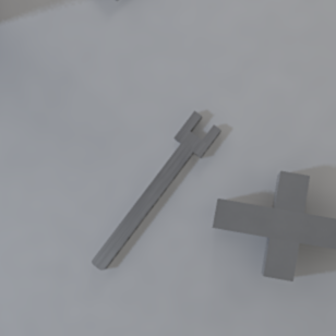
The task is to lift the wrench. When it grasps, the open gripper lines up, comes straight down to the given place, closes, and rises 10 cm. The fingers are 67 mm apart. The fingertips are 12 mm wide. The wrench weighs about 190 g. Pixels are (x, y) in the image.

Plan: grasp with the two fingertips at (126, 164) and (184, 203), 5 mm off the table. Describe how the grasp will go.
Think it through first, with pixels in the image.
Way in: clear.
The fingers overlap it by 3 mm from their tips.
Width at the pads: 14 mm
Once gripped, the pads press on it head-on.
Weight: about 190 g
Center of mass: (158, 186), 0 mm horizontally from the middle of where it's gripped
The pads can hold that.
Answer: It's held firmly, and lifts cleanly.
